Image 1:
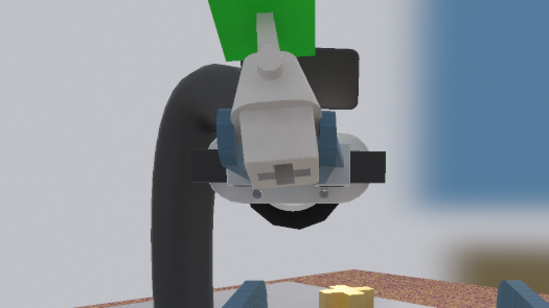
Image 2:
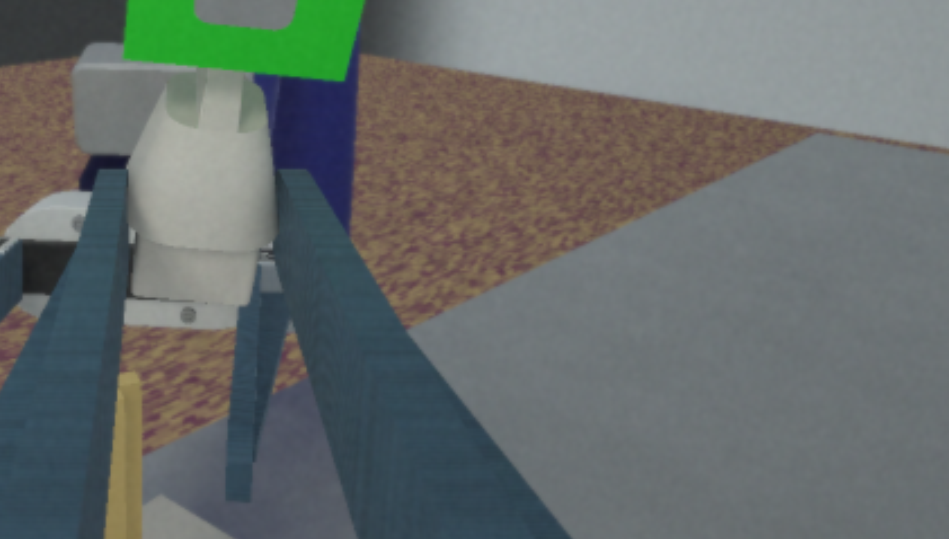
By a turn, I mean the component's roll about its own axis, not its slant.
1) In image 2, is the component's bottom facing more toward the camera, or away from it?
away
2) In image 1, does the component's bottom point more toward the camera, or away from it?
toward
